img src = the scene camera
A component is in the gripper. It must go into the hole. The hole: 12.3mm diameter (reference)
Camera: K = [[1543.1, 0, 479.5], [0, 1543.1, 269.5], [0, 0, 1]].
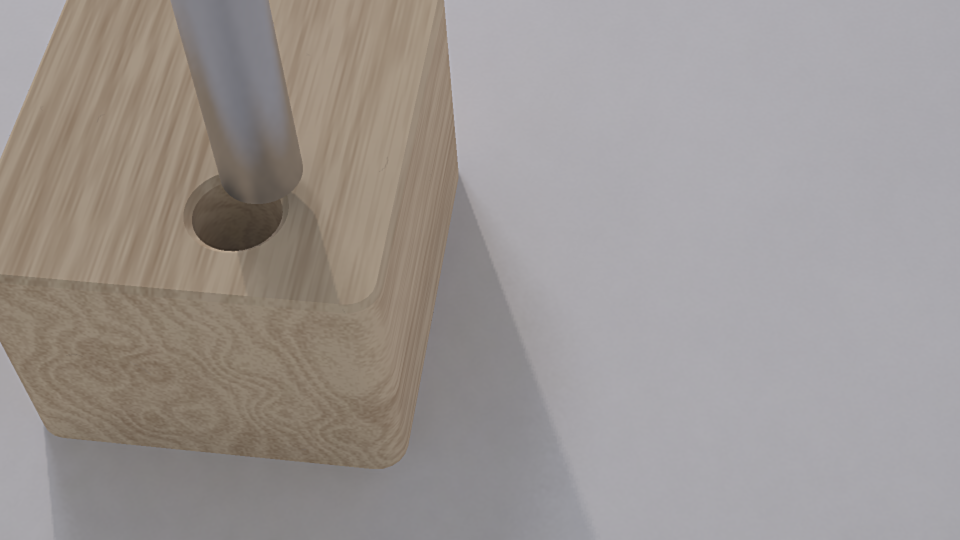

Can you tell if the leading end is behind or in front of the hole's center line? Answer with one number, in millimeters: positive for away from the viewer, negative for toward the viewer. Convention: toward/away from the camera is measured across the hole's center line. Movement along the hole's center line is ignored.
2.7
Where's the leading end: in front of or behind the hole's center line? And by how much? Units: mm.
2.7 mm behind
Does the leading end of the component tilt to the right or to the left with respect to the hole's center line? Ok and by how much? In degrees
0°
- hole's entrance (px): [236, 210]
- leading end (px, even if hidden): [263, 178]
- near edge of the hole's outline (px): [244, 245]
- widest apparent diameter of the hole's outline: 92 px
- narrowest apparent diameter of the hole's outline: 70 px
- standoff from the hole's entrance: 2.0 mm
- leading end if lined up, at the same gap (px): [233, 201]
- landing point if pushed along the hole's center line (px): [265, 187]
